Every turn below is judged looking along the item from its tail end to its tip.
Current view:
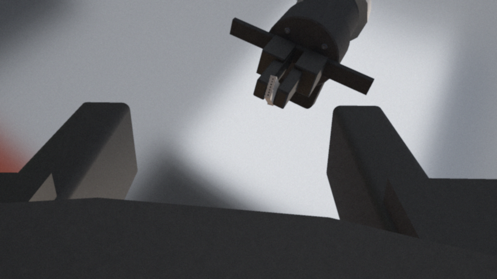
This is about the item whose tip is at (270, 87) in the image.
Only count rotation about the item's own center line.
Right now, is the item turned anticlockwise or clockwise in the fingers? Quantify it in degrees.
10° clockwise
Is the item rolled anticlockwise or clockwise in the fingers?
Clockwise
